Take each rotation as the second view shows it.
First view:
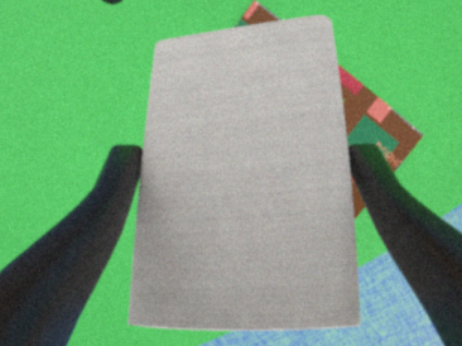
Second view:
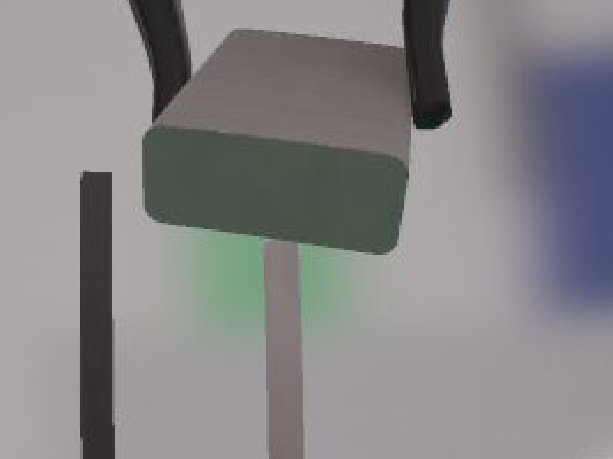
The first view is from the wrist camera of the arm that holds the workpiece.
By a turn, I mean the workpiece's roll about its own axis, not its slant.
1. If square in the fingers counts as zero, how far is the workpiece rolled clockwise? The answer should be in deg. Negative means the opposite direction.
16
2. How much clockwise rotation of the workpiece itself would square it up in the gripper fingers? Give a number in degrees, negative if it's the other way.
-16
